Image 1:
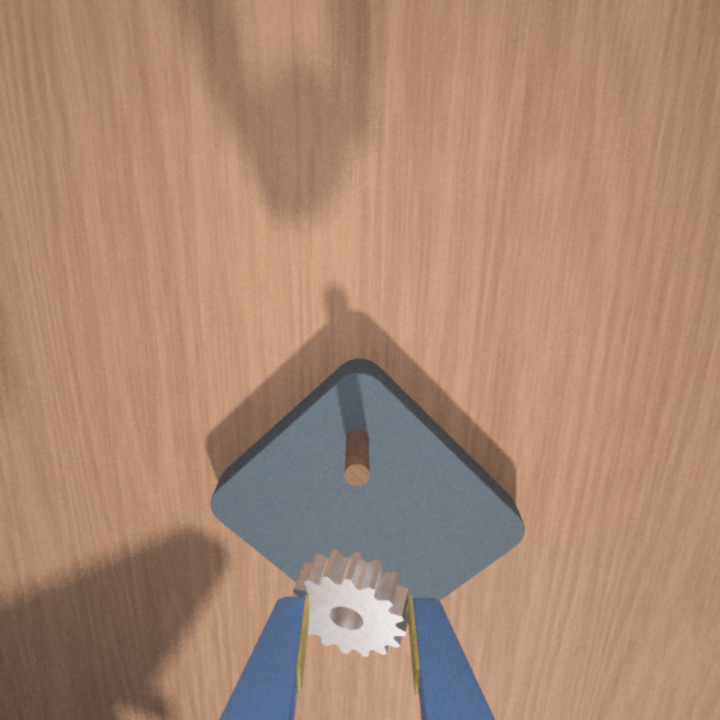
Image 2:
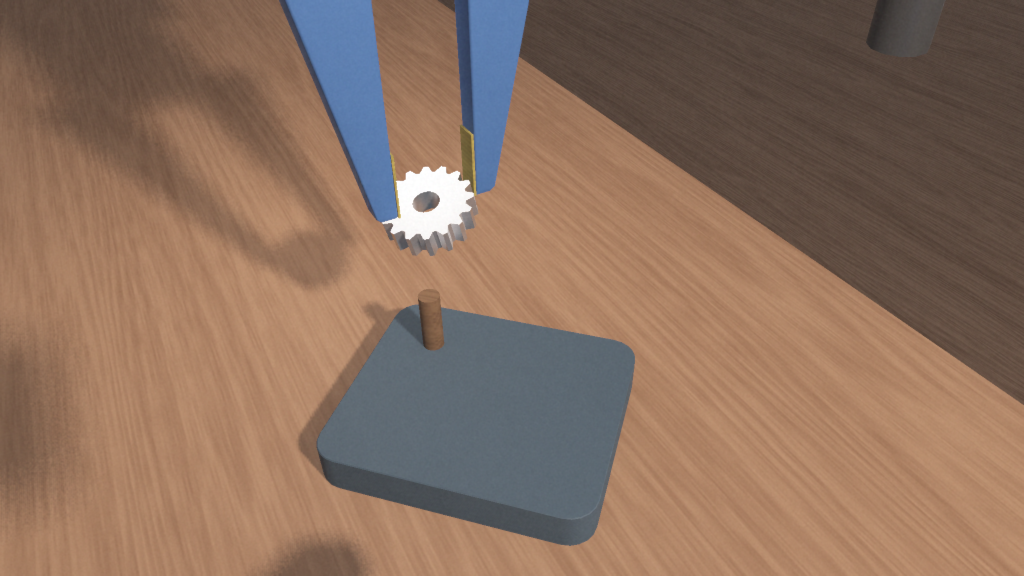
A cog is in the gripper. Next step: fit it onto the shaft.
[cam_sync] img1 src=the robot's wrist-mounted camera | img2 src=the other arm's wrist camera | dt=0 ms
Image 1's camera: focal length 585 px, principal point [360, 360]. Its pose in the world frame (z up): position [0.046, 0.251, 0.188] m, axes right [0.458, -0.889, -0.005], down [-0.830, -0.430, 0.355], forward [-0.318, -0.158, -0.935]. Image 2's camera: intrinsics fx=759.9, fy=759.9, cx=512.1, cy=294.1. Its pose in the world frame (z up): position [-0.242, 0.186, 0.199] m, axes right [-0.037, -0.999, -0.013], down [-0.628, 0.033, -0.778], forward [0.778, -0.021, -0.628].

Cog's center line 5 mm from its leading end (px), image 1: [349, 608]
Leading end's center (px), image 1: [354, 590]

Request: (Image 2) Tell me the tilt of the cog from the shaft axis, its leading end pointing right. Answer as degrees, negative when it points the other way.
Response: +10
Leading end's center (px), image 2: [432, 218]

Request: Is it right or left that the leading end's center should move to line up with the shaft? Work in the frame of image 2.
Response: Left

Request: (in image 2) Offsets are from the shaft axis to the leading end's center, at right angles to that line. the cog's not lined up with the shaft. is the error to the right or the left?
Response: to the right

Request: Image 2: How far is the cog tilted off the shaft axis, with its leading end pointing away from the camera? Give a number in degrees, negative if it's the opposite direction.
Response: +15

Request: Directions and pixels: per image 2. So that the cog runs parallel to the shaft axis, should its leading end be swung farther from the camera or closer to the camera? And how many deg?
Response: 15 degrees closer
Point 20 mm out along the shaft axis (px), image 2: [423, 247]
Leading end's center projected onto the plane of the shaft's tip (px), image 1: [356, 503]

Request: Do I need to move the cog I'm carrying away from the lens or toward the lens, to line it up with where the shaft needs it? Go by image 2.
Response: I need to move it away from the lens.
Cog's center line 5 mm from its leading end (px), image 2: [428, 208]
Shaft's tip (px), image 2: [428, 295]
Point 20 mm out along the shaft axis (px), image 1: [356, 515]
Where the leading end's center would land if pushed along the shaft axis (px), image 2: [440, 312]
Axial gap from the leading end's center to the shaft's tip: 0.0370 m
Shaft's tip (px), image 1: [357, 475]

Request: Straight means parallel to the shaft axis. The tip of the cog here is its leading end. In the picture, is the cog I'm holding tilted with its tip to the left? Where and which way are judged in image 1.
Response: No

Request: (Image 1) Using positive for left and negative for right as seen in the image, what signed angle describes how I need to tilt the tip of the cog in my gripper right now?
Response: 14°
